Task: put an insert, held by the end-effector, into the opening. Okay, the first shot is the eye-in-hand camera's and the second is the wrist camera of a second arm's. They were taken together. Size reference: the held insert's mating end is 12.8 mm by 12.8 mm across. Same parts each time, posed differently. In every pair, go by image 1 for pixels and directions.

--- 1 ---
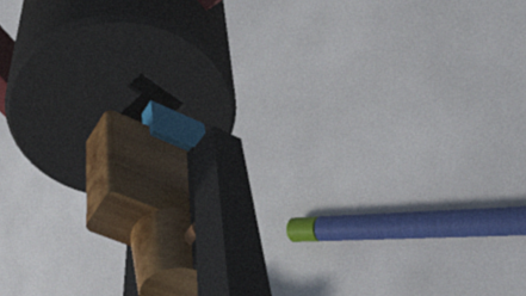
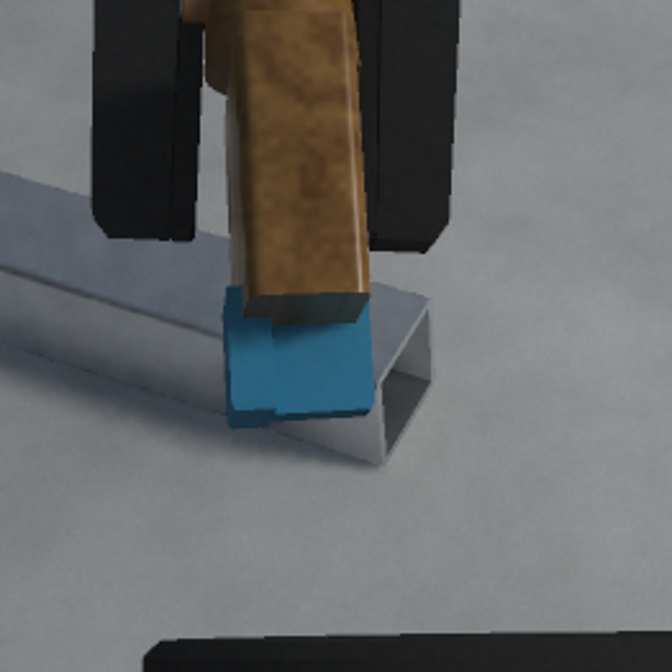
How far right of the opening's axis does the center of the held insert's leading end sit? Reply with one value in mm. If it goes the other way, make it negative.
3.8

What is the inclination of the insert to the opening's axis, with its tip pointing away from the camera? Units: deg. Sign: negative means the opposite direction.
4

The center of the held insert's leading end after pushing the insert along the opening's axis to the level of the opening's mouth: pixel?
(160,77)

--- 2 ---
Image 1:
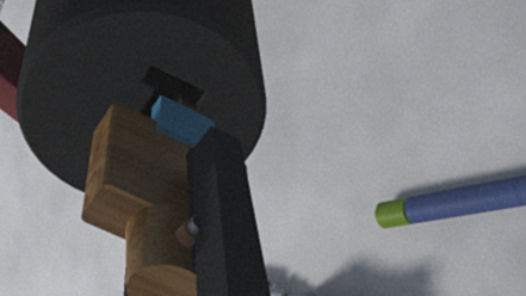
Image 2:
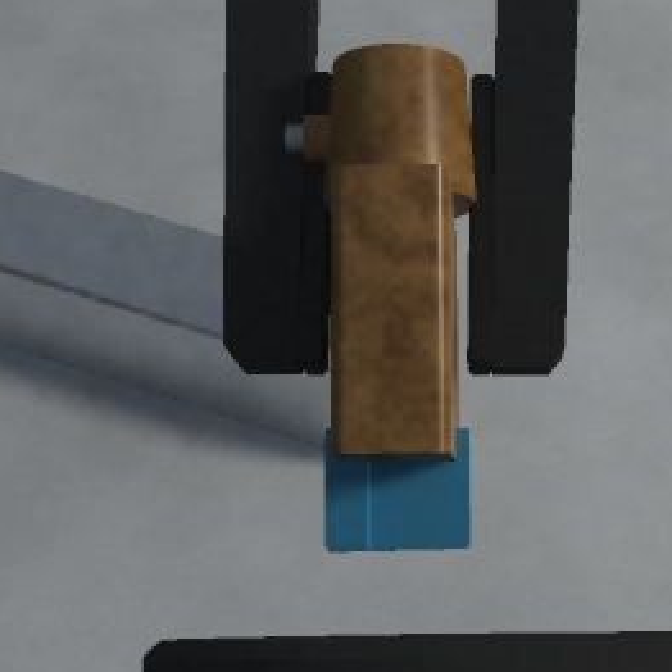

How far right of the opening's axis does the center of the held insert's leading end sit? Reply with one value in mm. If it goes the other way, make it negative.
1.7

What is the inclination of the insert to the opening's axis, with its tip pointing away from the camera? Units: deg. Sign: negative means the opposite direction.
2

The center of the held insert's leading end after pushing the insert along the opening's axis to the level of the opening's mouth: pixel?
(171,106)

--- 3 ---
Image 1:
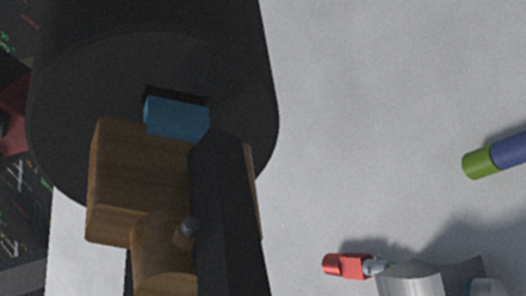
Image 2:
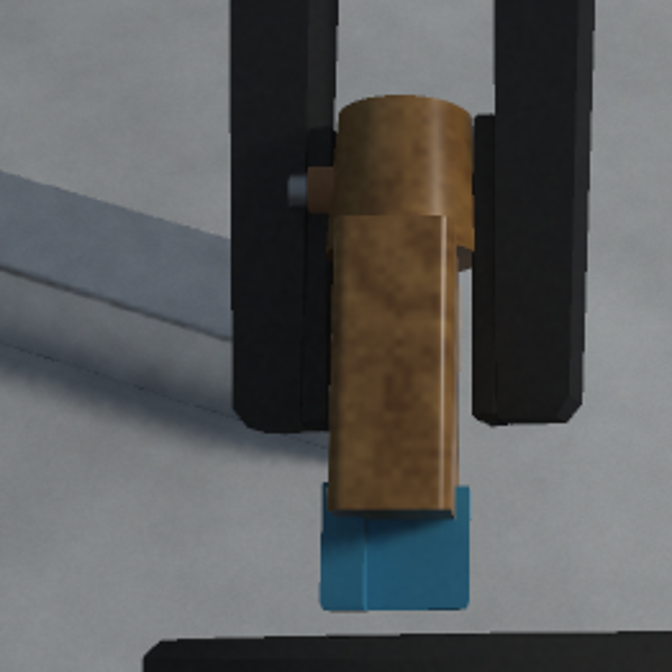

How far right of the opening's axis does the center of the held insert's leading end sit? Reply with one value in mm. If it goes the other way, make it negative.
0.0

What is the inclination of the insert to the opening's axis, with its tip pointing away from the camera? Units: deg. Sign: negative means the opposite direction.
0

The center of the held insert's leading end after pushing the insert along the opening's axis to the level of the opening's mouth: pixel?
(169,116)

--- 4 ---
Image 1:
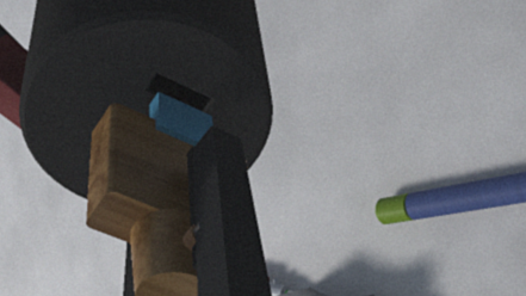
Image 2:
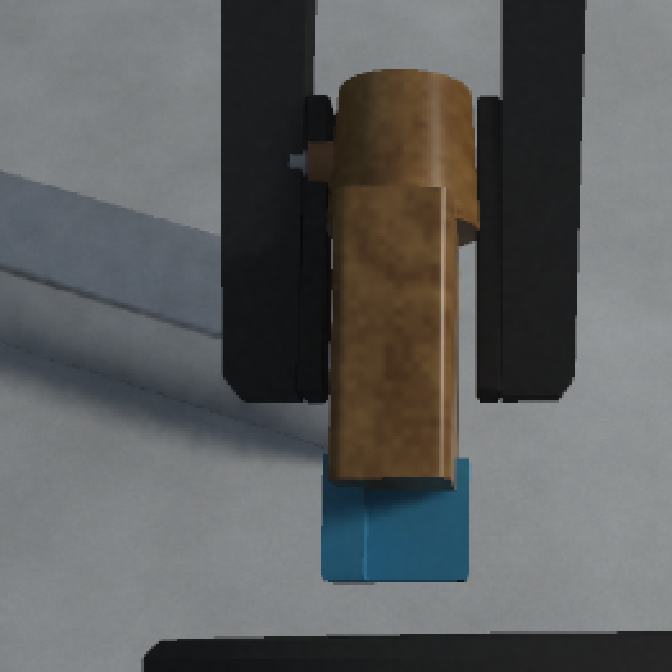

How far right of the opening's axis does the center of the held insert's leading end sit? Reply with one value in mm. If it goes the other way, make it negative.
0.0

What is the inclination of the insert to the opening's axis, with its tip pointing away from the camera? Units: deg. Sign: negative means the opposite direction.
0

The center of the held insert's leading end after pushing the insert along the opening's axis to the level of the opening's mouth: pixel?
(169,109)

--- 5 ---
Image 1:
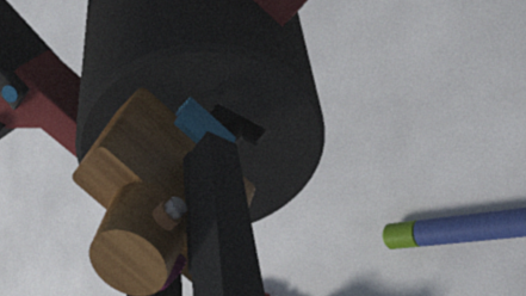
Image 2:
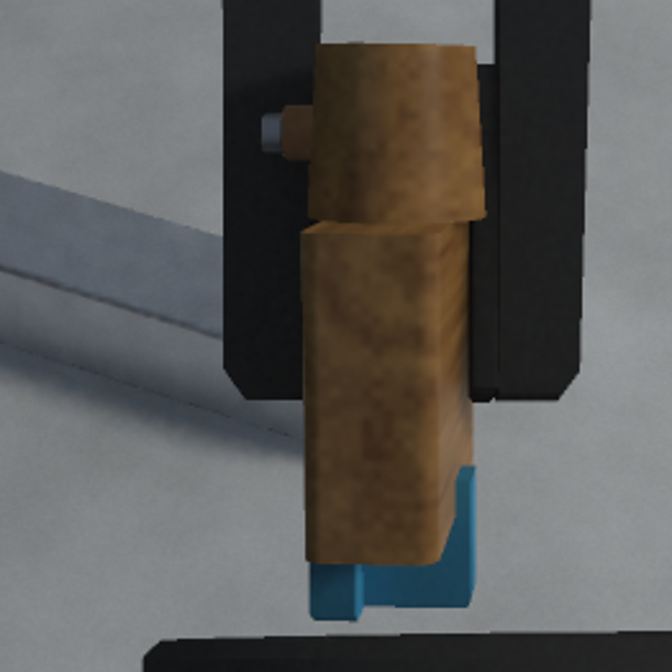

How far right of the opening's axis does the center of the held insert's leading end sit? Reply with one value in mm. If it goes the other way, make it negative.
-6.4

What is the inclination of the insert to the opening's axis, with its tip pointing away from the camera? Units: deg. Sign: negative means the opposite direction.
13

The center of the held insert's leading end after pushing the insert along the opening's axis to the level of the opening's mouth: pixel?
(193,124)

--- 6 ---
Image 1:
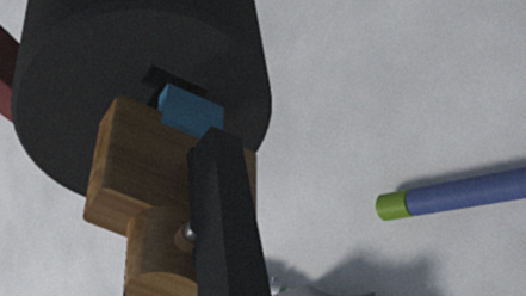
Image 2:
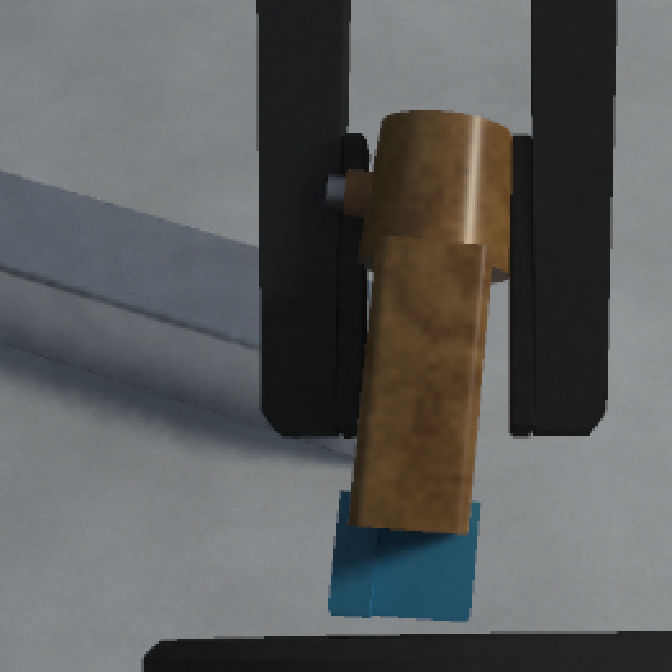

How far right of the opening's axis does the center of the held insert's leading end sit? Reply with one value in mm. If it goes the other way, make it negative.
3.3

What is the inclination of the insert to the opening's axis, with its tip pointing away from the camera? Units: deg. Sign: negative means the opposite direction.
-2

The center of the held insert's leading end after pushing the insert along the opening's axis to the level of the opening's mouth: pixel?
(181,109)
